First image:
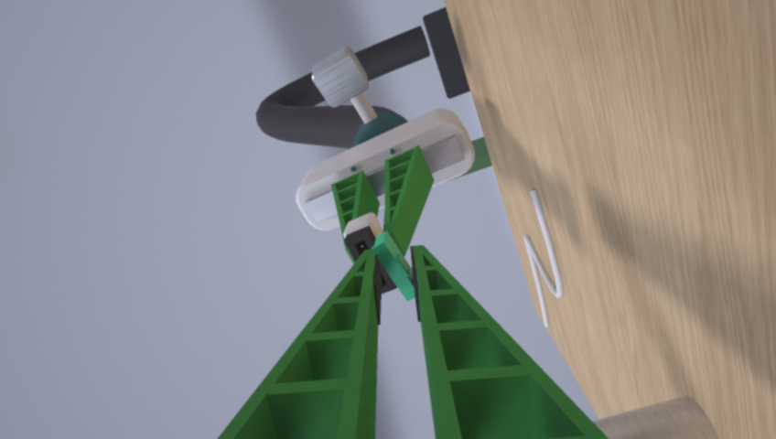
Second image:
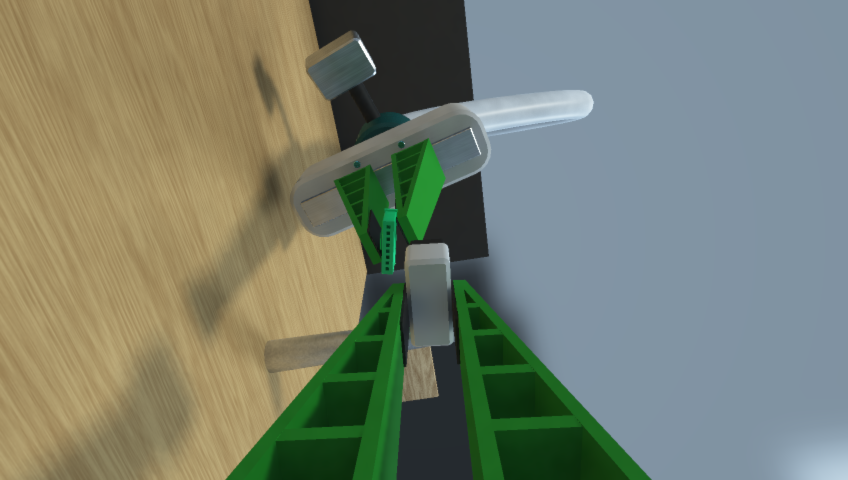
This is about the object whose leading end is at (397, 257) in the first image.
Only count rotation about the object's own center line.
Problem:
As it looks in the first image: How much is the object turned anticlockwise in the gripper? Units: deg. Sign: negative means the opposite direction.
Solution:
26.6
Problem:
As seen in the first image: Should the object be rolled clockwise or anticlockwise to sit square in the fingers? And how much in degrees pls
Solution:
clockwise, 26.6°
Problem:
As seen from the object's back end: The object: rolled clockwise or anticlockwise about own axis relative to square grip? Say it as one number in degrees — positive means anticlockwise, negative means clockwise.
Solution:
26.6
